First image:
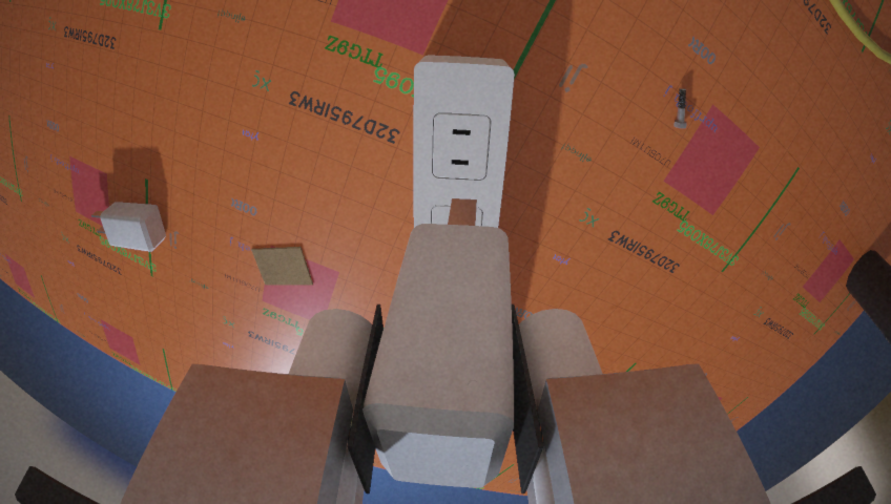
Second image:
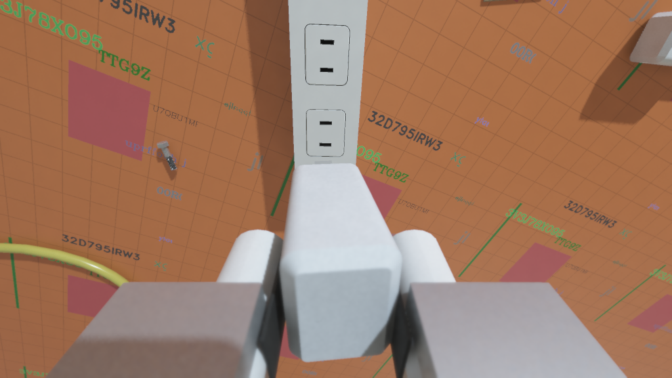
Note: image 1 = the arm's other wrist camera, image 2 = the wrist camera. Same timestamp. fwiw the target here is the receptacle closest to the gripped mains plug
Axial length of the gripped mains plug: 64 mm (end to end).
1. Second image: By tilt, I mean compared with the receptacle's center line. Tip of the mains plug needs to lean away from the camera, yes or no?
No
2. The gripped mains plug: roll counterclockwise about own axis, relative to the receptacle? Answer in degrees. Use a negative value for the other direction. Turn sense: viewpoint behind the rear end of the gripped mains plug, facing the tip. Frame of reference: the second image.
2
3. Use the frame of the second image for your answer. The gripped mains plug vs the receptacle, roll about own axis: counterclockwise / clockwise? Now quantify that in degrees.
Counterclockwise, 2°
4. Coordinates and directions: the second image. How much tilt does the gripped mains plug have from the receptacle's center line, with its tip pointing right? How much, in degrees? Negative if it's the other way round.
-3
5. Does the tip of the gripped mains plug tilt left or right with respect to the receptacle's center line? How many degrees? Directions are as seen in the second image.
Left, 3°
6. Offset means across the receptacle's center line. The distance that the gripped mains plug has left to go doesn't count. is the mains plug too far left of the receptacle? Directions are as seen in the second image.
yes
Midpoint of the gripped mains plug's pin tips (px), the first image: (463, 221)
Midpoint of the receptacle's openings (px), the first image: (460, 147)
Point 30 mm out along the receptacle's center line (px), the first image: (459, 177)
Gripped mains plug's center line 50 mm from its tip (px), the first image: (445, 387)
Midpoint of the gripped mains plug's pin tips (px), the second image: (323, 178)
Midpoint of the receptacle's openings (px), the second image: (325, 134)
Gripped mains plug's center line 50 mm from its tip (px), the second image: (335, 264)
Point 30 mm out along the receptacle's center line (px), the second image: (326, 152)
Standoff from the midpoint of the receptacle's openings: 59.2 mm
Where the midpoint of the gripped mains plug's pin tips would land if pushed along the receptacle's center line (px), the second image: (322, 134)
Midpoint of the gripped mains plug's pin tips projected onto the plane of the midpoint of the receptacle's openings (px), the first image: (464, 147)
